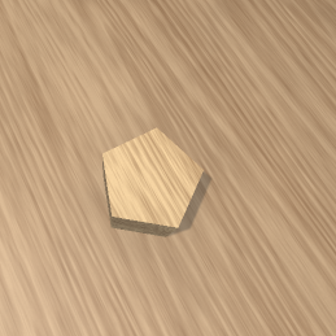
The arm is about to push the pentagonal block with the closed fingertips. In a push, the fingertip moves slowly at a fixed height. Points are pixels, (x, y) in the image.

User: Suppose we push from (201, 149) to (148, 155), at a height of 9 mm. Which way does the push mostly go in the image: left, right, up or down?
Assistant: left

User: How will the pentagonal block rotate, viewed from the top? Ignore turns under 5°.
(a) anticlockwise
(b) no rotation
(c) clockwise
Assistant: a
